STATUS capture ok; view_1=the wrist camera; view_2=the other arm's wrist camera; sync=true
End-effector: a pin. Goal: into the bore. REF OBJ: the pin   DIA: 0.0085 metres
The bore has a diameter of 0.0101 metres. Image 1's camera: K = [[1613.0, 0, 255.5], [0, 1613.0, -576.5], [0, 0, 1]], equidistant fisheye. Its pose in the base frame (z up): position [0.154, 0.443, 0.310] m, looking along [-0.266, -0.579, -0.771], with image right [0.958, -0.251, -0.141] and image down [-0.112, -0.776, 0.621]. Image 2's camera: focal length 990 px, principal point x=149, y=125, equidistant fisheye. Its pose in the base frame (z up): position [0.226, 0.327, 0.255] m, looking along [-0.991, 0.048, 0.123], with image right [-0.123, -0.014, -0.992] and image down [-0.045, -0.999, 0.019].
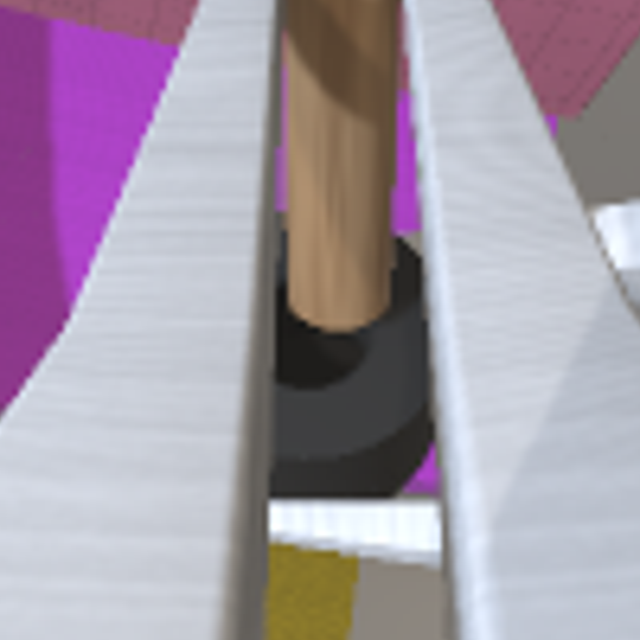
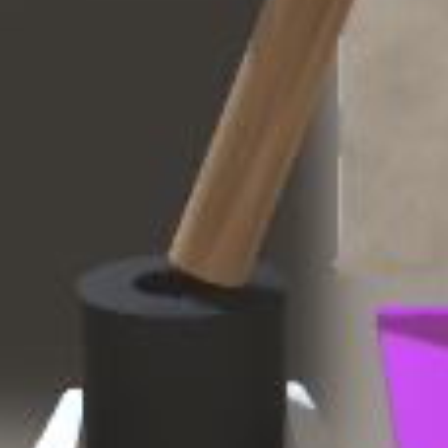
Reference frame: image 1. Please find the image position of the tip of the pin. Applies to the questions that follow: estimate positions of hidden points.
x=339, y=292

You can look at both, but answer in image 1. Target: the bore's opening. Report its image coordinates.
x=309, y=330

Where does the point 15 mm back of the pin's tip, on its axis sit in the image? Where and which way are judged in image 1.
x=340, y=164

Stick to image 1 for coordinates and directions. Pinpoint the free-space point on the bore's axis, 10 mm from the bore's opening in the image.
x=305, y=289

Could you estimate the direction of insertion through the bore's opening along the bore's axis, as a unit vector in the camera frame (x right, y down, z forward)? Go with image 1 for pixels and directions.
[0.06, 0.79, 0.62]

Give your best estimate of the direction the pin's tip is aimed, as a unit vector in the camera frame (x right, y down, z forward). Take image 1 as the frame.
[0.02, 0.96, 0.28]

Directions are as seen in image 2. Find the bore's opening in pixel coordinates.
x=181, y=281

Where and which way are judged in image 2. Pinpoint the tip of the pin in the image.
x=206, y=268

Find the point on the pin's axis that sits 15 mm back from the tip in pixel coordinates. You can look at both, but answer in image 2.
x=257, y=138

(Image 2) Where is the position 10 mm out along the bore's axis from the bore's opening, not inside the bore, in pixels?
x=178, y=192

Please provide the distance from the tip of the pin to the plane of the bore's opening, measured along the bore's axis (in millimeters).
2.2

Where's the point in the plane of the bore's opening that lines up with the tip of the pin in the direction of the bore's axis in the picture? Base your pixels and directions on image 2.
x=206, y=288

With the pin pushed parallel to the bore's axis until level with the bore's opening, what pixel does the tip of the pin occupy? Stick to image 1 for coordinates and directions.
x=339, y=301

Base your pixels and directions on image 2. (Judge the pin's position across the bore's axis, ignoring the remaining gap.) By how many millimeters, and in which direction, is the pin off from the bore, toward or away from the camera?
2.4 mm toward the camera

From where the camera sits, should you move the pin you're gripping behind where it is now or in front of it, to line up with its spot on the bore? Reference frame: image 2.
Behind

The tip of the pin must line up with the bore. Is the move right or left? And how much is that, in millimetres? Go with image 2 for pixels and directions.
2.7 mm left

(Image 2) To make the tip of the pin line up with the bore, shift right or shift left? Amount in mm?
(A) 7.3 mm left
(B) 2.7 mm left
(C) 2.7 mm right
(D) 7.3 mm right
B

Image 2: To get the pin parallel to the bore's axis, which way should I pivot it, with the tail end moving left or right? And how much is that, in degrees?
22° left

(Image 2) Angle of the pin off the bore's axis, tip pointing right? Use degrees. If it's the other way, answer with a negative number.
-22

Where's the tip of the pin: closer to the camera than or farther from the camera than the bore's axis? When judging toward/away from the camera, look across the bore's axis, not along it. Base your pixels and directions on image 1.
Farther

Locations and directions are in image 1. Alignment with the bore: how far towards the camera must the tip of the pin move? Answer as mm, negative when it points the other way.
2.5
